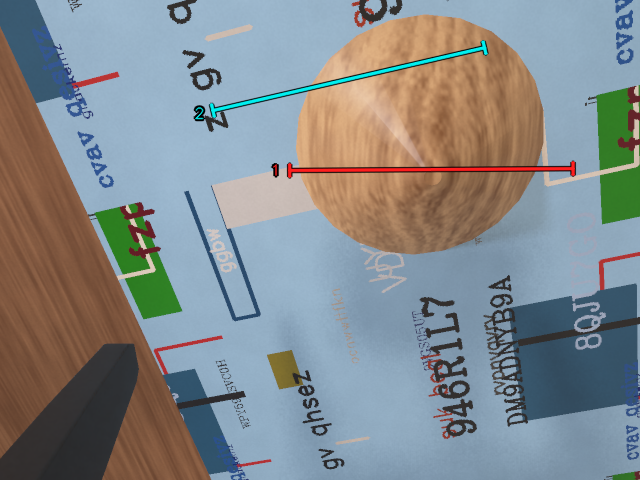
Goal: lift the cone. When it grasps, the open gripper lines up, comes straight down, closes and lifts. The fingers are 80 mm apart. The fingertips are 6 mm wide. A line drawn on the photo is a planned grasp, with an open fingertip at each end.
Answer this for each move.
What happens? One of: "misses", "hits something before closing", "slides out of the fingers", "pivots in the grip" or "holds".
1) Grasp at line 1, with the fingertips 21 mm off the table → slides out of the fingers
